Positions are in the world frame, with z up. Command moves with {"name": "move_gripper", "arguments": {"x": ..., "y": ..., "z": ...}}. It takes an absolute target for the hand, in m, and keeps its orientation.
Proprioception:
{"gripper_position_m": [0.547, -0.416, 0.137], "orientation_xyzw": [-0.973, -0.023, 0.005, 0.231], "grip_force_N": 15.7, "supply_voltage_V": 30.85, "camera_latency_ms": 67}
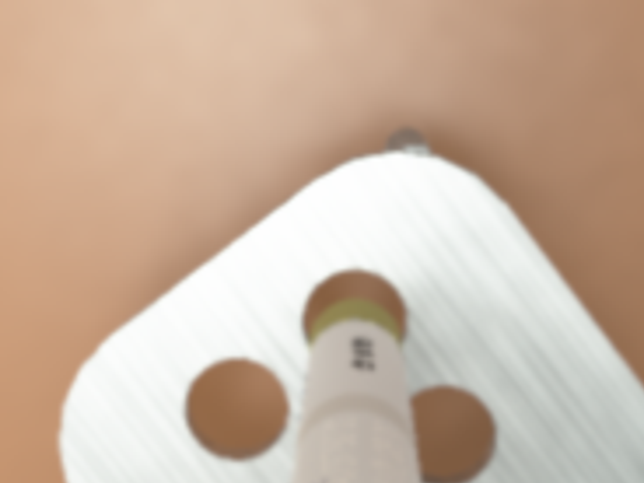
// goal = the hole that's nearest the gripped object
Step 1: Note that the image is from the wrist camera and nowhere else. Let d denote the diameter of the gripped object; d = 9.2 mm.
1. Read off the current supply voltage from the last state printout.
30.85 V
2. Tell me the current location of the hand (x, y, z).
[0.547, -0.416, 0.137]
